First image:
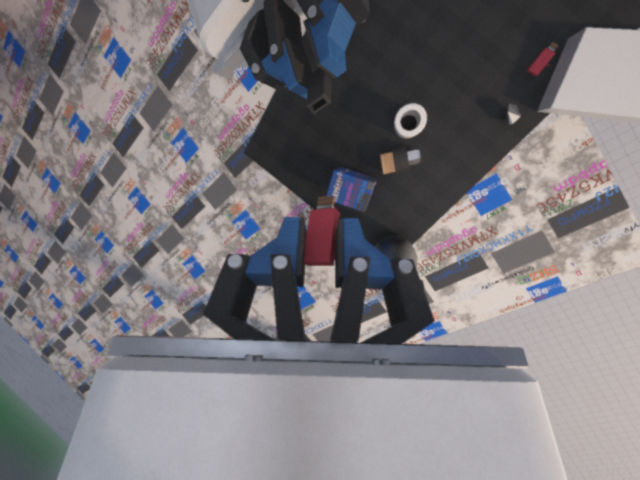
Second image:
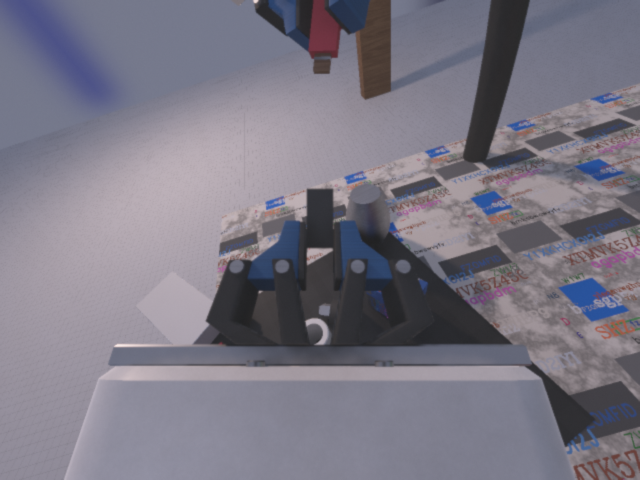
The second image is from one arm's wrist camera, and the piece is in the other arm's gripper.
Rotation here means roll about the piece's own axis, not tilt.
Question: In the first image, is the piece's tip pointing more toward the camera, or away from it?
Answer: Away
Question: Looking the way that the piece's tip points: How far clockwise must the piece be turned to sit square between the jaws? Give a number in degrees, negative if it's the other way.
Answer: +25
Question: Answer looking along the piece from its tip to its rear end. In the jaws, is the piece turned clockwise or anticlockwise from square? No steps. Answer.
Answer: Clockwise
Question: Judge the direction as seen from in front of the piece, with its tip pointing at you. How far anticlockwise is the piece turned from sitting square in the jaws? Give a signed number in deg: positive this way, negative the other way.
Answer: -25
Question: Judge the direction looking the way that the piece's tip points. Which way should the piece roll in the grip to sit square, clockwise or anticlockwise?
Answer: Clockwise
